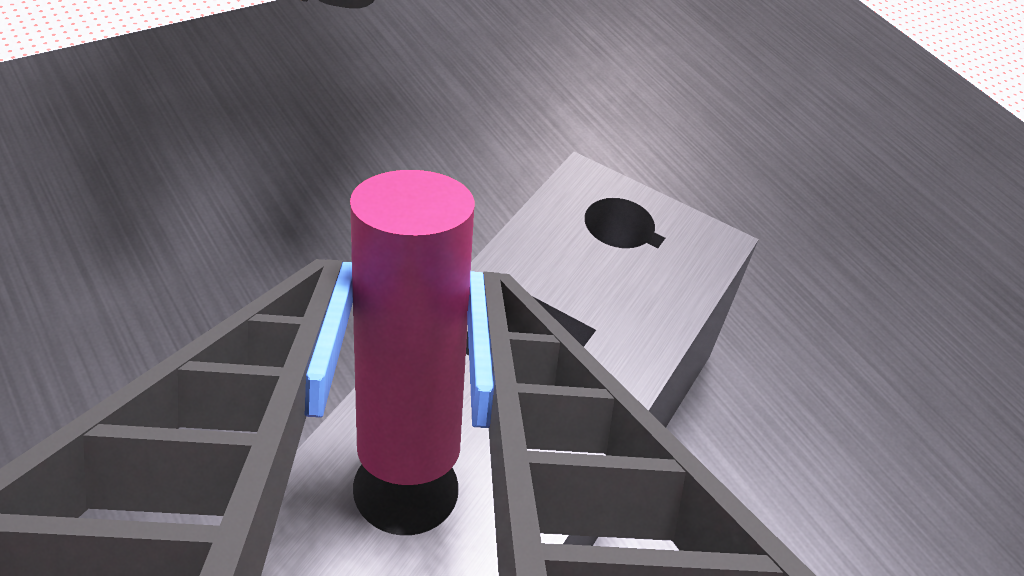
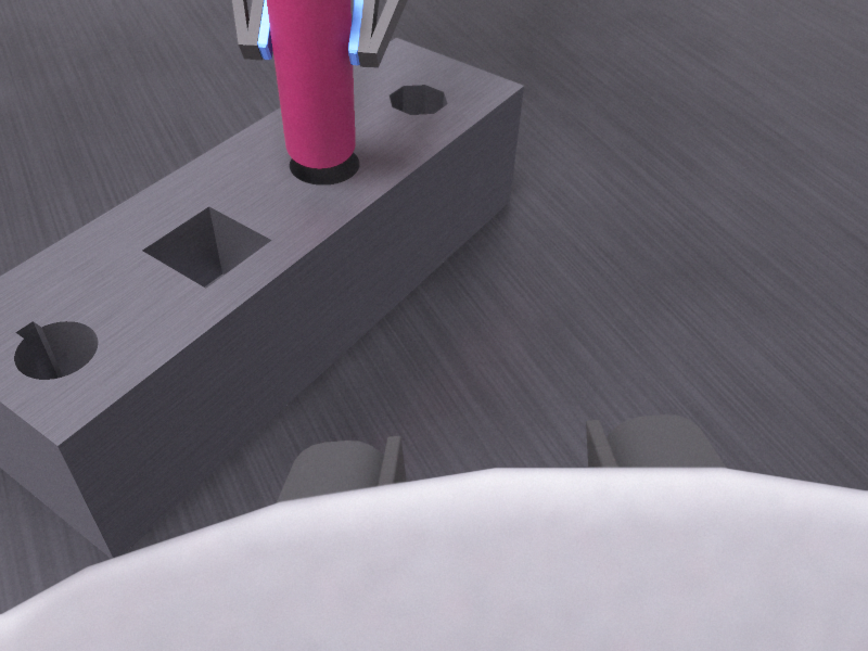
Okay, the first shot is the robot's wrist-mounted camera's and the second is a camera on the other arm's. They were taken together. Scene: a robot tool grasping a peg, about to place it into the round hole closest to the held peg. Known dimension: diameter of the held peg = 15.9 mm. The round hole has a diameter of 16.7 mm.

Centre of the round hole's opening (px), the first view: (406, 487)
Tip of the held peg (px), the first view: (408, 446)
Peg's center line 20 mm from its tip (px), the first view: (410, 346)
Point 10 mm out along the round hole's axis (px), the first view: (408, 453)
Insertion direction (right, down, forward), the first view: [-0.11, 0.66, 0.74]
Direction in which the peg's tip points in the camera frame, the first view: [-0.07, 0.80, 0.59]
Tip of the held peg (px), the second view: (320, 142)
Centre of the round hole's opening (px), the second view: (324, 164)
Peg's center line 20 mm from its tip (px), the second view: (314, 73)
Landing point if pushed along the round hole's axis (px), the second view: (322, 170)
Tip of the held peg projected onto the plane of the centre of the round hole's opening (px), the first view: (407, 472)
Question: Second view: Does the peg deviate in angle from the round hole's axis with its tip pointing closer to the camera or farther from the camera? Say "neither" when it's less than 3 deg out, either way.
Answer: Farther
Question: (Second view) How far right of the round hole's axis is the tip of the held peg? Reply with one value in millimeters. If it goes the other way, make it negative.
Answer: -1
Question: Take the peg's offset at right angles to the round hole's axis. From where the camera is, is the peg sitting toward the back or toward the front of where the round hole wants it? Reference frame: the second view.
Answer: front
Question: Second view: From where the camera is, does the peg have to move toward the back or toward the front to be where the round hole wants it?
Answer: back
